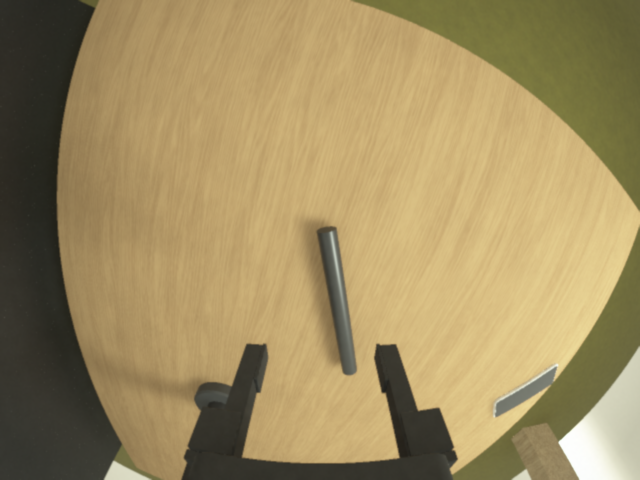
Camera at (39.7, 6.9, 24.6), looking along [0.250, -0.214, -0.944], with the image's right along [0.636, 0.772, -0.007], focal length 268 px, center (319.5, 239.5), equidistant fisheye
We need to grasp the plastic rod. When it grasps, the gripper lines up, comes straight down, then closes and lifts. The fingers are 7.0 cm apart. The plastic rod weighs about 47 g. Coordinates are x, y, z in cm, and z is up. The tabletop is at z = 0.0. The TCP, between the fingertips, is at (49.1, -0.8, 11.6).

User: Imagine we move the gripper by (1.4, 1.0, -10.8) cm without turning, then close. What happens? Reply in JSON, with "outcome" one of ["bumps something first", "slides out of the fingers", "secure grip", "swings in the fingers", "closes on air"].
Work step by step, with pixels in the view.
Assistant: Open fingertips: (303, 280) and (372, 280)
Their height above the table: 0.8 cm
Way in: clear.
The fingers overlap it by 1.1 cm from their tips.
Width at the pads: 2.0 cm
Once gripped, the pads press on it about 5° from head-on.
Weight: about 47 g
Center of mass: (340, 312), 3.8 cm horizontally from the middle of where it's gripped
The pads can hold that.
Answer: {"outcome": "secure grip"}

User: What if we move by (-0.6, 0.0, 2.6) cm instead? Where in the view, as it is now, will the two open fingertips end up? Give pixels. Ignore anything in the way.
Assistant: (252, 373) and (375, 375)

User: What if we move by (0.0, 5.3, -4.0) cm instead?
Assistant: (329, 278) and (423, 277)
